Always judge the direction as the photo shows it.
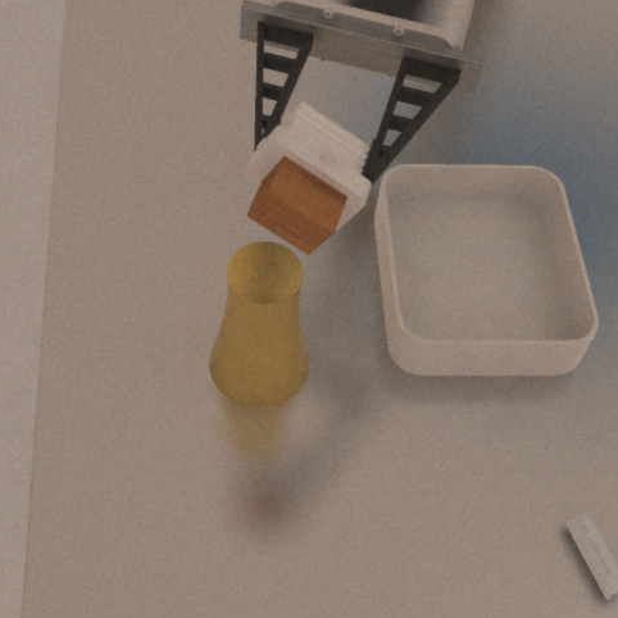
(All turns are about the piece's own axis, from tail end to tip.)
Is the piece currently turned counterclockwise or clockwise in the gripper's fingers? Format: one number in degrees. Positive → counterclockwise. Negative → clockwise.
-26
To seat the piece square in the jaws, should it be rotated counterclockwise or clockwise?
counterclockwise
